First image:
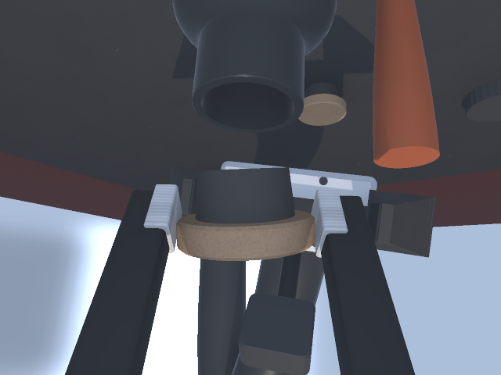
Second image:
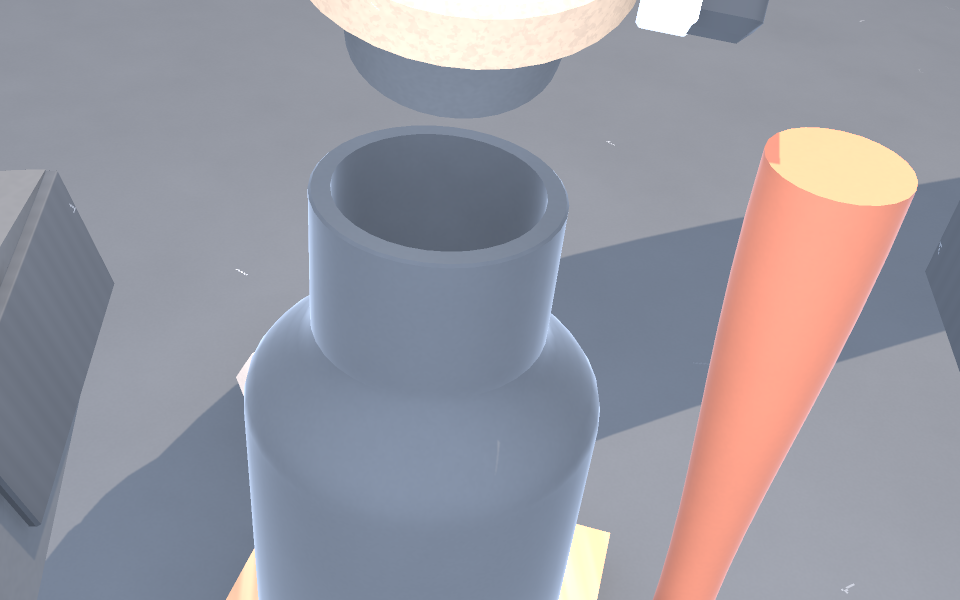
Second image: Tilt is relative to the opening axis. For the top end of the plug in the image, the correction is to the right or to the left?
left
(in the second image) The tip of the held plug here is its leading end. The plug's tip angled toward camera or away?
away
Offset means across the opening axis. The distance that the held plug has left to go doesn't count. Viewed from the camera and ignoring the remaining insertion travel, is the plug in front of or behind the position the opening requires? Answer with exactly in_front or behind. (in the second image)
behind
